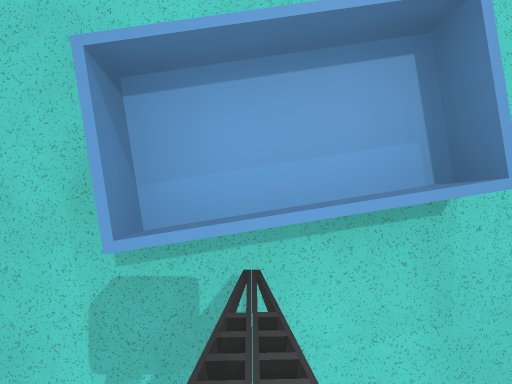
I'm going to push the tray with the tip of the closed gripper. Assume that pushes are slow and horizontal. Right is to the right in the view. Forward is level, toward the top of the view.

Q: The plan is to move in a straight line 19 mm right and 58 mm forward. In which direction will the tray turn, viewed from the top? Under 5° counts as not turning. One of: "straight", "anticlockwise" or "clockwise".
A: straight

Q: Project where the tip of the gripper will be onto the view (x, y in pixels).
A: [299, 126]

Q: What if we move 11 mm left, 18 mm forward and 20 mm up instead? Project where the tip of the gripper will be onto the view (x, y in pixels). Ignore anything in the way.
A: [217, 237]

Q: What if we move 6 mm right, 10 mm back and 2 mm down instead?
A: [266, 297]

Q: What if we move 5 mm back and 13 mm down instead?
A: [251, 275]
